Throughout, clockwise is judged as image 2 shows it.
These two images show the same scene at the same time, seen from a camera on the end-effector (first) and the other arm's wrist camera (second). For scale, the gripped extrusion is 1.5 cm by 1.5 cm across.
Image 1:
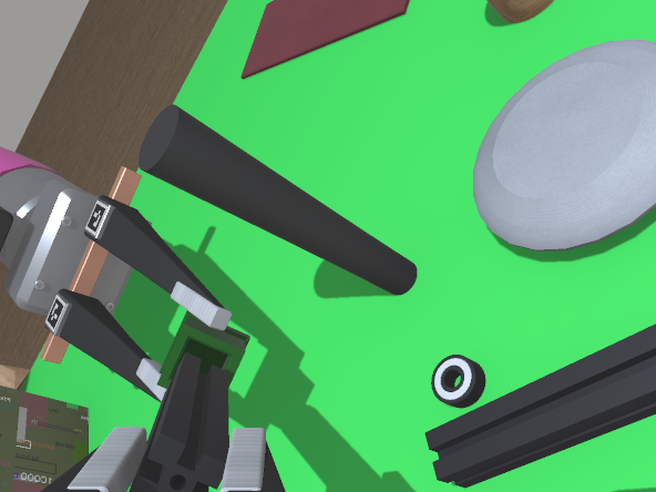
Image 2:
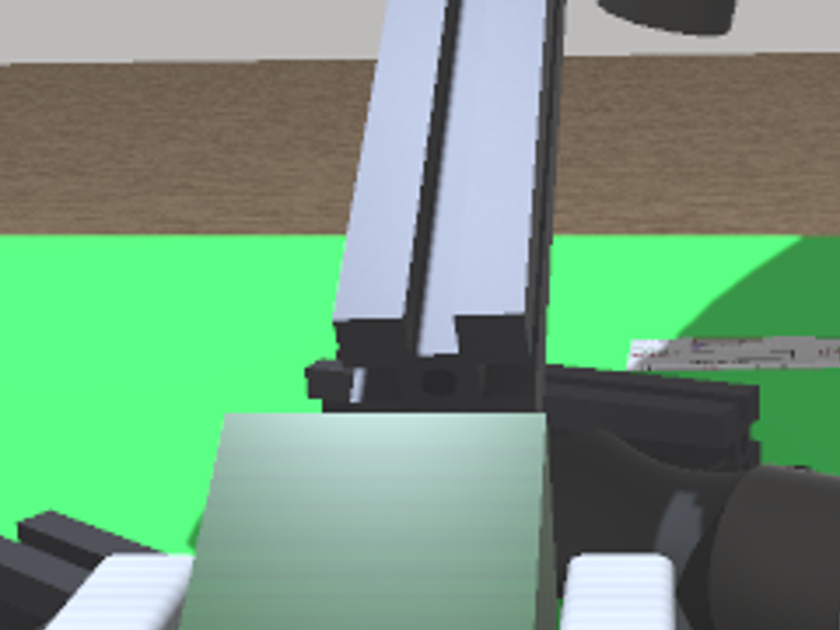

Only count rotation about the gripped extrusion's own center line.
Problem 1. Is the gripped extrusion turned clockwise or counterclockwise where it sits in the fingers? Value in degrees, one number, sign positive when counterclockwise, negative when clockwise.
27

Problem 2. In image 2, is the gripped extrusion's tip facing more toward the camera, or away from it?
Toward

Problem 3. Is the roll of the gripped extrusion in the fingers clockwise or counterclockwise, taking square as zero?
Counterclockwise
